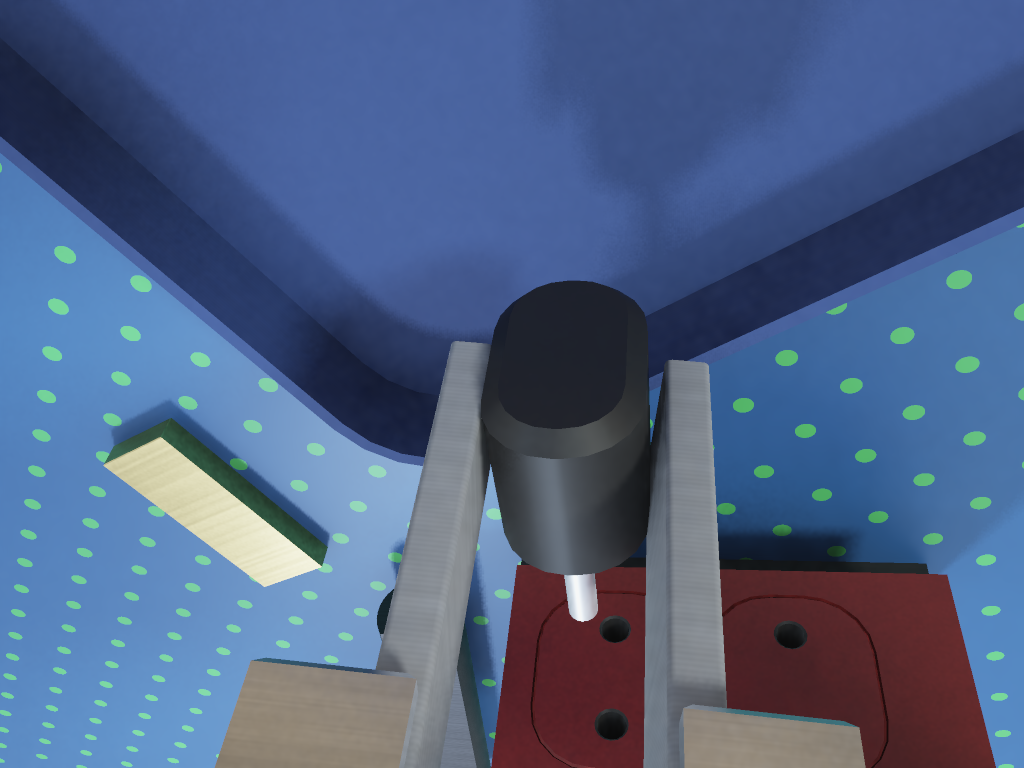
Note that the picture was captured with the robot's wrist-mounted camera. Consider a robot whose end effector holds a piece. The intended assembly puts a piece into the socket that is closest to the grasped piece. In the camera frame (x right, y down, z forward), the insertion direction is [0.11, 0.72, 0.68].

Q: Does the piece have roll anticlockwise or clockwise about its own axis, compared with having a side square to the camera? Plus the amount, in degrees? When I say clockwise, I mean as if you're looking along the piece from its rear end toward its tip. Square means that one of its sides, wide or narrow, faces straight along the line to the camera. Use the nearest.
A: 8° clockwise
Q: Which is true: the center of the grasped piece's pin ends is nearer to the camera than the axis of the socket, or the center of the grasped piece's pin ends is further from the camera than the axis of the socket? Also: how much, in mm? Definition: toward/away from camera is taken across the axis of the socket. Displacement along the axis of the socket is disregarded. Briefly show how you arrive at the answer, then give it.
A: Tip at (587, 558), socket at (613, 674)
Gap along the axis ≈ 35.4 mm
Pushed straight in, it lands at (599, 675)
Its miss has a component of 0.7 px further from the camera
Scale that way ≈ 5.02 px/mm
Offset = 0.7 / 5.02 = 0.1 mm
Answer: 0.1 mm further
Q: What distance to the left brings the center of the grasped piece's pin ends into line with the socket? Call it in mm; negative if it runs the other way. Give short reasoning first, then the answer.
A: Tip at (587, 558), socket at (613, 674)
Gap along the axis ≈ 35.4 mm
Pushed straight in, it lands at (599, 675)
Its miss has a component of 14.2 px to the left
Scale that way ≈ 5.54 px/mm
Offset = 14.2 / 5.54 = 2.6 mm
Answer: -2.6
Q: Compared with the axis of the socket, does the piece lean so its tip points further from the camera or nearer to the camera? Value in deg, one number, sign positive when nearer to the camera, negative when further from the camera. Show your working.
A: Tip at (587, 558)
30 mm back along its center line: (573, 425)
If it were straight, that would be at (573, 425)
The difference has a component of 0.2 px nearer to the camera
At about 5.32 px/mm, that's 0.2 / 5.32 = 0.0 mm
Its rear end leans asin(0.0 / 30) = 0° that way
Answer: 0
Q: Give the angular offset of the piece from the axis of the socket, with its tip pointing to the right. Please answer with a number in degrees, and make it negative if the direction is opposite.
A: 0
